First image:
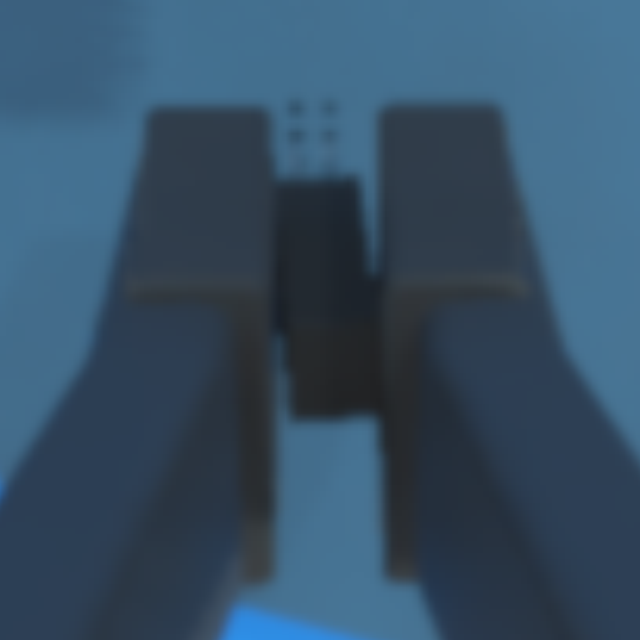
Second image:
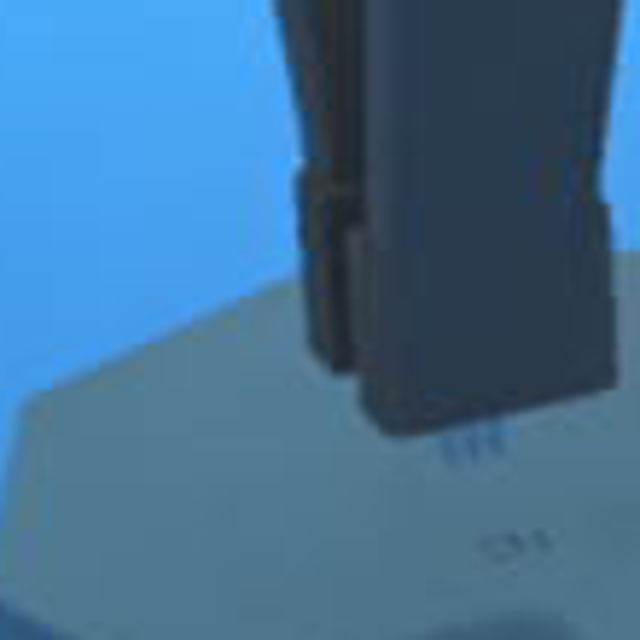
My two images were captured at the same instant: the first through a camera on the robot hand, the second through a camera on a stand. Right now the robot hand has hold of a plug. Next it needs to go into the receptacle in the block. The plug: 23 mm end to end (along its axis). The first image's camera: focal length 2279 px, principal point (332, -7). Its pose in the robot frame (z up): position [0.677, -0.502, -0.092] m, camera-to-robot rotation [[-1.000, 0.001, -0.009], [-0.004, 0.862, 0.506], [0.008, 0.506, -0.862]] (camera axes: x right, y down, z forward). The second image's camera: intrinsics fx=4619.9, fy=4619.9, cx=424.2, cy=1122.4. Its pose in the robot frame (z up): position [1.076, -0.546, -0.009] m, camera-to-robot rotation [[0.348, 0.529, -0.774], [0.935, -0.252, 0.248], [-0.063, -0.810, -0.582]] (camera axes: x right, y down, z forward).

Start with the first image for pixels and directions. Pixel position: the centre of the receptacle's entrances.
(312, 136)

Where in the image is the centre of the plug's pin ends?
(311, 174)

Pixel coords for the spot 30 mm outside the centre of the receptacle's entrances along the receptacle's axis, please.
(313, 387)

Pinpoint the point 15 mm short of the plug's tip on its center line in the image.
(326, 301)

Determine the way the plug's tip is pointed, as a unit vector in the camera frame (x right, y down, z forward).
[-0.07, -0.51, 0.86]

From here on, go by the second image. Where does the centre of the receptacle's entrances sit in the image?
(514, 543)

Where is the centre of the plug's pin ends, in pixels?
(473, 458)

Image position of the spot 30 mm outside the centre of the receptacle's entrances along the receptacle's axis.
(499, 278)

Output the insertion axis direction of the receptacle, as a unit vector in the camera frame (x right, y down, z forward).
[0.06, 0.81, 0.58]

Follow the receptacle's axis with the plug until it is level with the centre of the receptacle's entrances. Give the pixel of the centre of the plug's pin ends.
(479, 551)

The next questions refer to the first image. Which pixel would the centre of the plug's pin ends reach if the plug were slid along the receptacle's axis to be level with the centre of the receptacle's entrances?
(311, 94)

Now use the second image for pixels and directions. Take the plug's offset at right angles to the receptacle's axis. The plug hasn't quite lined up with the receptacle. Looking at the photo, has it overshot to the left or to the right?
It has overshot to the left.

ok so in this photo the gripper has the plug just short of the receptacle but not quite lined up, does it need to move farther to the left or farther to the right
farther to the right

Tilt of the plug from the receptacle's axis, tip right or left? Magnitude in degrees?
Hard to tell from this view: probably between 16° left and 11° right. A closer look or another angle would help.

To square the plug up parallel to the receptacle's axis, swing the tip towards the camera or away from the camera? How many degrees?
Unclear from this view: somewhere between 19° towards and 9° away. I'd look again from closer, or from another side.

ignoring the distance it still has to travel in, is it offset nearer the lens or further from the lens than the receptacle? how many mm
nearer the lens, 1.4 mm

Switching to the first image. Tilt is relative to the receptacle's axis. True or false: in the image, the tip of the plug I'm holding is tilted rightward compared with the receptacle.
False

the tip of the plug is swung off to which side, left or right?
left
